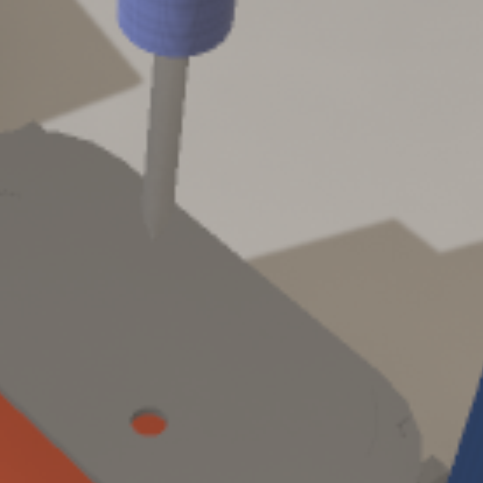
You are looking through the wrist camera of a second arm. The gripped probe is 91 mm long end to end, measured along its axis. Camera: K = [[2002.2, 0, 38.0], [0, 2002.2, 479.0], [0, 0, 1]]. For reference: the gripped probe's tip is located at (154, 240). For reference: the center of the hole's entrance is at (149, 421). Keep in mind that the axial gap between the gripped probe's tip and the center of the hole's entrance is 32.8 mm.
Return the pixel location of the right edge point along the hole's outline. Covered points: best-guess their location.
(167, 422)
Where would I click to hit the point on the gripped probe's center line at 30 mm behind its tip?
(172, 49)
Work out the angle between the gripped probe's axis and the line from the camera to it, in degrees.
40°
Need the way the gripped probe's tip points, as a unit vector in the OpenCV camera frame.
[-0.01, 0.54, 0.84]
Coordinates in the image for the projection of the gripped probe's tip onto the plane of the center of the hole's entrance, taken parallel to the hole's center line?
(149, 420)
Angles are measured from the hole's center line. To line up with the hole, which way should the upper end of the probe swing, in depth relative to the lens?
Away from the lens
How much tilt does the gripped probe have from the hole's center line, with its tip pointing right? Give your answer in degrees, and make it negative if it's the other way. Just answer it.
-2
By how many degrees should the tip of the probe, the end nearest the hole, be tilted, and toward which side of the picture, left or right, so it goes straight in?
2° to the right
